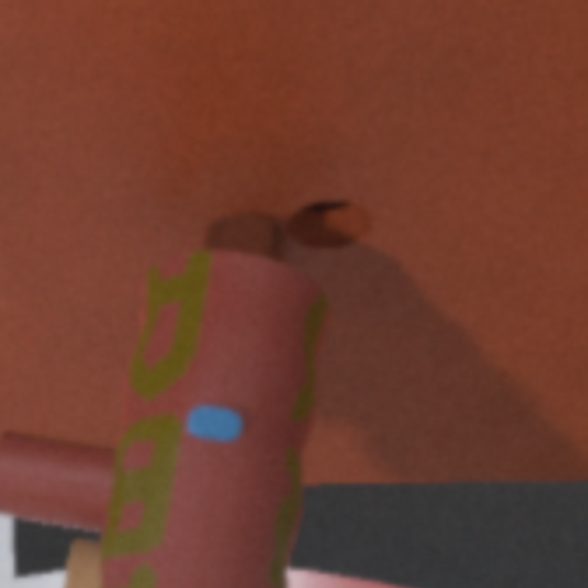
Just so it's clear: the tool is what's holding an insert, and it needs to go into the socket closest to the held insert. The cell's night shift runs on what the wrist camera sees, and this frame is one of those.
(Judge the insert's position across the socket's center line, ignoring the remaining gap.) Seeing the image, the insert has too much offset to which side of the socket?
The left
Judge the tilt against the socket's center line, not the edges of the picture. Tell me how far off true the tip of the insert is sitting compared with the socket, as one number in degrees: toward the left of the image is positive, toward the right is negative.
-11°
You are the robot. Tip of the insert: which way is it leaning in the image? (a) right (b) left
a
